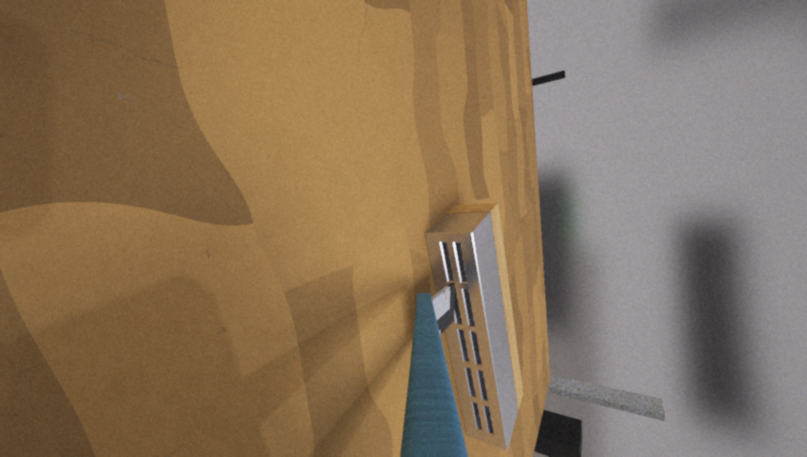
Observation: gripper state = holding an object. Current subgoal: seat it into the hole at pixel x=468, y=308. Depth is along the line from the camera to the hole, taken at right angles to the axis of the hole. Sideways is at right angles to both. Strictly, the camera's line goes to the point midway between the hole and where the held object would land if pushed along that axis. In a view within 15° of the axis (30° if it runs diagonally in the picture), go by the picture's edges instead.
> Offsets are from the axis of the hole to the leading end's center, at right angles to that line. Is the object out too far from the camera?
No

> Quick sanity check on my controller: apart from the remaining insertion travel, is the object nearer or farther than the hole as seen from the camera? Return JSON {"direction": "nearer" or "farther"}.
{"direction": "nearer"}

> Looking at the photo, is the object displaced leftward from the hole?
Yes

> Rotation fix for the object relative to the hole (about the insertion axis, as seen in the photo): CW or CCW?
CCW

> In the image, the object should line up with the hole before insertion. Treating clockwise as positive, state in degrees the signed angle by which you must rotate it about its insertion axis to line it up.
-7.2°

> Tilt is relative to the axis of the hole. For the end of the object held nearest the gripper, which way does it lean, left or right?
left

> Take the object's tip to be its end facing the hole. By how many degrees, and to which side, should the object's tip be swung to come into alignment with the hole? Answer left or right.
7.4 degrees, left

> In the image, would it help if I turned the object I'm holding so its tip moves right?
No

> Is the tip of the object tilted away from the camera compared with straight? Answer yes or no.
yes

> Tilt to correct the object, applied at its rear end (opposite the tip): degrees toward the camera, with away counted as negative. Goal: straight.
-6.4°

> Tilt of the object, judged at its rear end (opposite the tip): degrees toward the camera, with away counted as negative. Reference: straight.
6.4°
